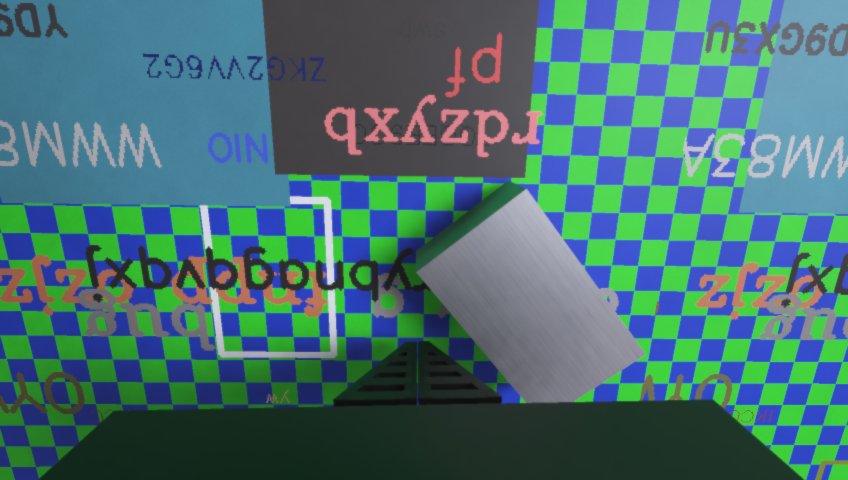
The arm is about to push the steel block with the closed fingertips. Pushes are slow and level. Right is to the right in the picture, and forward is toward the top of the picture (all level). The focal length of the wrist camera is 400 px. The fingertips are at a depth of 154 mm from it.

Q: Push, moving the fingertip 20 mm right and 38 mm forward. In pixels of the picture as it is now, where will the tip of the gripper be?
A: [471, 255]

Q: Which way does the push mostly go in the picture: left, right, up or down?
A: up

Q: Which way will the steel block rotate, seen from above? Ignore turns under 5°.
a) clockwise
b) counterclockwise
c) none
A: a
